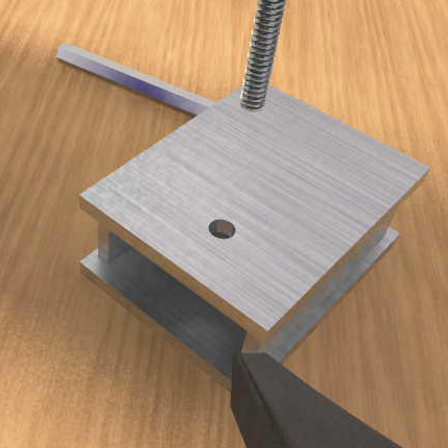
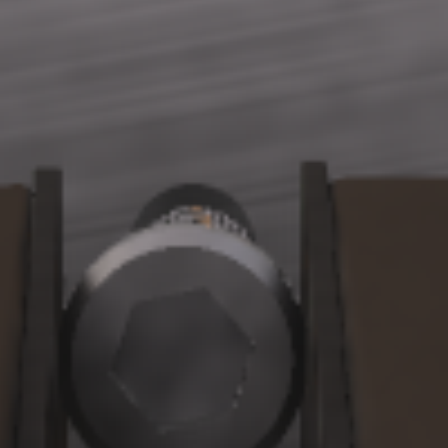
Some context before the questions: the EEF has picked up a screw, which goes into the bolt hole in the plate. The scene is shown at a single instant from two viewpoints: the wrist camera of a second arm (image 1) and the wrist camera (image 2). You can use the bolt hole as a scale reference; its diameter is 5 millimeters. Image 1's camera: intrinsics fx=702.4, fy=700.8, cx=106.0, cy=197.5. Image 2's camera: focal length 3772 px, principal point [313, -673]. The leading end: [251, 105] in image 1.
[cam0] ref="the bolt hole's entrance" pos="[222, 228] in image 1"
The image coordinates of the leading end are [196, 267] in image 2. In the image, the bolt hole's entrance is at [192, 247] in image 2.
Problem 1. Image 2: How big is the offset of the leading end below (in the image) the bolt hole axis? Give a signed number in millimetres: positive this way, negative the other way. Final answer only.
-1.2
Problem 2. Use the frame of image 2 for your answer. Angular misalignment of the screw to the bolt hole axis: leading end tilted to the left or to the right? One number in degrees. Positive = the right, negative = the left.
1
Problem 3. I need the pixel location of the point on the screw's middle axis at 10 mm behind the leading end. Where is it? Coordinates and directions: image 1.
[262, 50]
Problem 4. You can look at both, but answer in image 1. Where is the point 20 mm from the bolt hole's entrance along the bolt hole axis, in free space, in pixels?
[238, 146]
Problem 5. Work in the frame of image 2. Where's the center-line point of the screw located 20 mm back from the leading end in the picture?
[188, 320]
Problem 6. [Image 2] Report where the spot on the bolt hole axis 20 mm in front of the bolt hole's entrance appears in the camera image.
[194, 286]
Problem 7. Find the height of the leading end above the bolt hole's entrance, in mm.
28.0
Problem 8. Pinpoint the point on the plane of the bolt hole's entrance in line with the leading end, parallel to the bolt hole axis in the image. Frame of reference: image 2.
[193, 217]
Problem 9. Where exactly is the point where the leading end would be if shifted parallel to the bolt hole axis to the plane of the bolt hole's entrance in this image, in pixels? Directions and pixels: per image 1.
[226, 226]
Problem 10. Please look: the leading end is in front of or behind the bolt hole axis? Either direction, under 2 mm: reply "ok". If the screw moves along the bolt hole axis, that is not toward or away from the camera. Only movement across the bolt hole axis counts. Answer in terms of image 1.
ok
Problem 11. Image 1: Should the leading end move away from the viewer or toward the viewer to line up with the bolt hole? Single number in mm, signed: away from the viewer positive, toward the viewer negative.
-0.9
